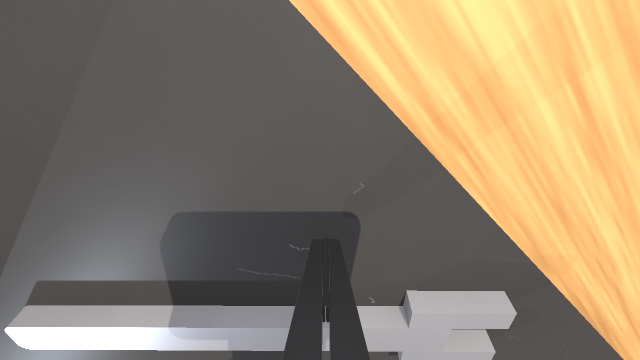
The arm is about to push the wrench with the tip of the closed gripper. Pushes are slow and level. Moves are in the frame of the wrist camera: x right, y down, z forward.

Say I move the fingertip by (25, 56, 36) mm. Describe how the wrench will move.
It slides, and turns clockwise by about 15° (seen from above).
